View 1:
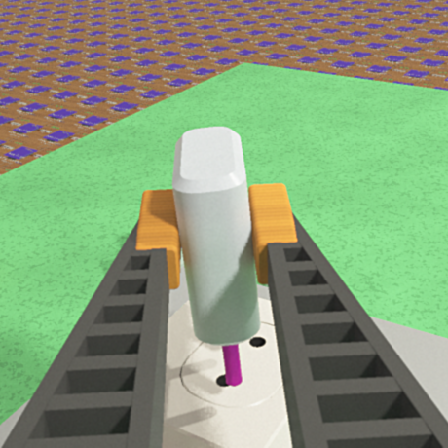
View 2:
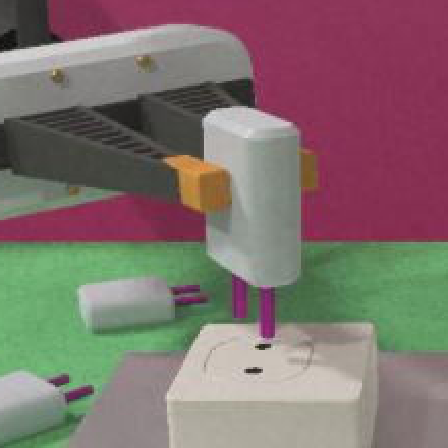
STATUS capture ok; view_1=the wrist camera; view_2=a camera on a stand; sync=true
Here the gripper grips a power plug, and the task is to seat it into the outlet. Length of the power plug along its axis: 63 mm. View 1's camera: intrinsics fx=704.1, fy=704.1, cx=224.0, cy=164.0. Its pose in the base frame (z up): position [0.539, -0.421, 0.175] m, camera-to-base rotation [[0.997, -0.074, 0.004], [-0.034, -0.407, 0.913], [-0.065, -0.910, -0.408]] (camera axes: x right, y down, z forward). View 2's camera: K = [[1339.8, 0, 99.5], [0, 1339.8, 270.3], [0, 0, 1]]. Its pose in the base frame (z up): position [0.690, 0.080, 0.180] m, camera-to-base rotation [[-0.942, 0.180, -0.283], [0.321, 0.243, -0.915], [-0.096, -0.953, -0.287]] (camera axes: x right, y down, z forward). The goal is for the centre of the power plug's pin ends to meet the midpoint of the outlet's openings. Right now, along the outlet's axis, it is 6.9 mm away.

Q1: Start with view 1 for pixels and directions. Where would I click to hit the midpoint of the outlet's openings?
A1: (241, 360)
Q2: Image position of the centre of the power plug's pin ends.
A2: (233, 359)
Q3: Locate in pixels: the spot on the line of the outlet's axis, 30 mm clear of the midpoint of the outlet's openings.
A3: (235, 273)
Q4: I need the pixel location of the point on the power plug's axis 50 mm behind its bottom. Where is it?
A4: (213, 197)
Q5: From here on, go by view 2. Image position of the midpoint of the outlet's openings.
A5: (258, 358)
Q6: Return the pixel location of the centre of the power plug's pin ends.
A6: (253, 326)
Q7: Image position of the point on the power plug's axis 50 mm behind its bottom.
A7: (250, 162)
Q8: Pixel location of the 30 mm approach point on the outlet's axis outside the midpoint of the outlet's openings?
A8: (251, 260)
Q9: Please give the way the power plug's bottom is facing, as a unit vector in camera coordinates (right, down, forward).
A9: [0.05, 0.95, 0.30]
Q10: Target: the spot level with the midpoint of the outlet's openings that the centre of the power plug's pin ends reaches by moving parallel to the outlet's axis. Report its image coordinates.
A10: (255, 348)
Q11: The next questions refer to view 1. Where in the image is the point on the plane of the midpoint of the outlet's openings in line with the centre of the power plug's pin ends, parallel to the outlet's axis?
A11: (234, 379)
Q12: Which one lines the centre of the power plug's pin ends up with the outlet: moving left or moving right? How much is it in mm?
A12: right, 2.5 mm
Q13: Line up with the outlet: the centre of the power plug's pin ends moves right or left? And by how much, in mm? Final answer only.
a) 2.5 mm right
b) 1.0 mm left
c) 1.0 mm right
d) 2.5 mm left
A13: a
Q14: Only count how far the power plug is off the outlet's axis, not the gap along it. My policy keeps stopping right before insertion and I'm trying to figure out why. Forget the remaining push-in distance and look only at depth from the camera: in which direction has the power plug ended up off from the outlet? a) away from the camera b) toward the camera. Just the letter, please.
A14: b
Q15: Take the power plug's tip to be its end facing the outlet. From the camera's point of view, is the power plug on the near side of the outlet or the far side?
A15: The near side.
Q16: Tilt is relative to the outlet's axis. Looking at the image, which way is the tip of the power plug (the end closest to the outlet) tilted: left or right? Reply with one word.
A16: right
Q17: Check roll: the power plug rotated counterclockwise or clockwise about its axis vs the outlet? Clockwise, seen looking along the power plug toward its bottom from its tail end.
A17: counterclockwise
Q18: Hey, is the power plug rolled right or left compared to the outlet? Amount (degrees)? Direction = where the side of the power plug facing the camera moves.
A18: right, 33°
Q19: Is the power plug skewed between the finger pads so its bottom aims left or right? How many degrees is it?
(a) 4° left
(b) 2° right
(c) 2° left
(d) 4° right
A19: d
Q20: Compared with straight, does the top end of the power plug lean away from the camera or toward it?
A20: away
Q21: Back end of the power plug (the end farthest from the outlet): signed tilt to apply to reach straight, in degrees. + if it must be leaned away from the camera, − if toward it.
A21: -2°
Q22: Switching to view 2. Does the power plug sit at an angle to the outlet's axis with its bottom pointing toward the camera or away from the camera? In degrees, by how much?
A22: away, 1°
